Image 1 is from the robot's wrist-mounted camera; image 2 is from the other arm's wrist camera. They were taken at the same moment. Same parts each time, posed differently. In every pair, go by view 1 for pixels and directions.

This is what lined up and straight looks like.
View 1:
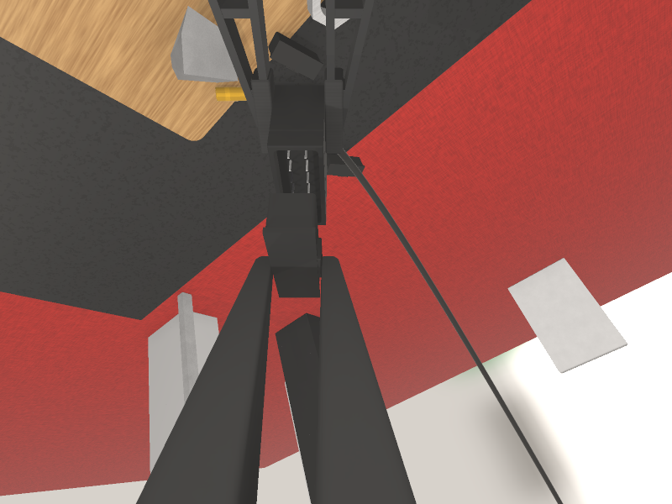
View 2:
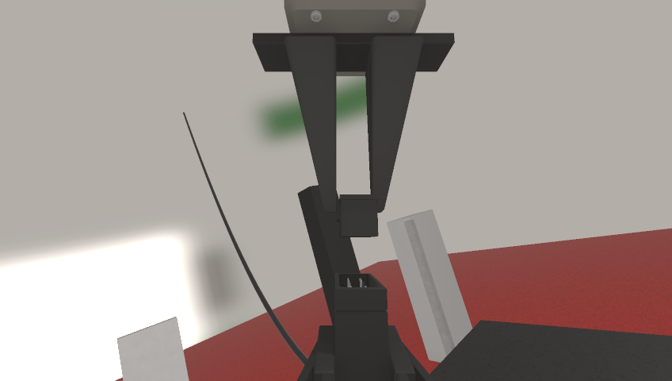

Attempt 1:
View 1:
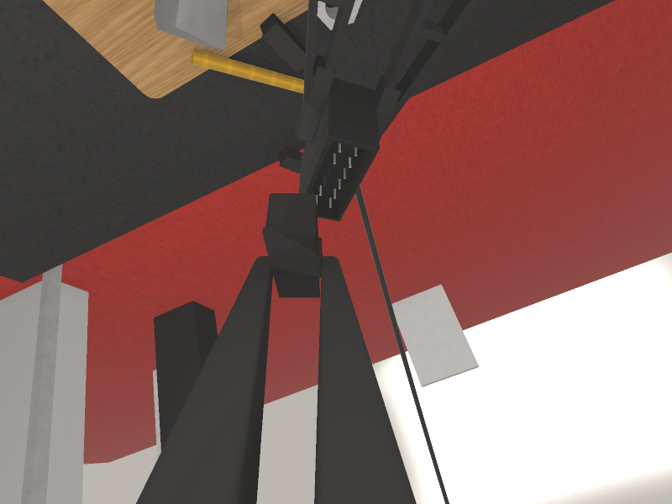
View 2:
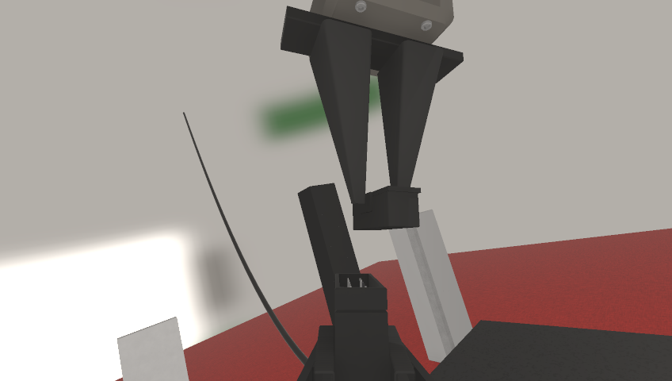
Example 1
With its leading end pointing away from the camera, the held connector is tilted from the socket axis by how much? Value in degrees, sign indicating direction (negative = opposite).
0

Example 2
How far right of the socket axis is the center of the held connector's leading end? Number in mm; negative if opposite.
-12.9

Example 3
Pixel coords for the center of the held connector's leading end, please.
(297, 230)
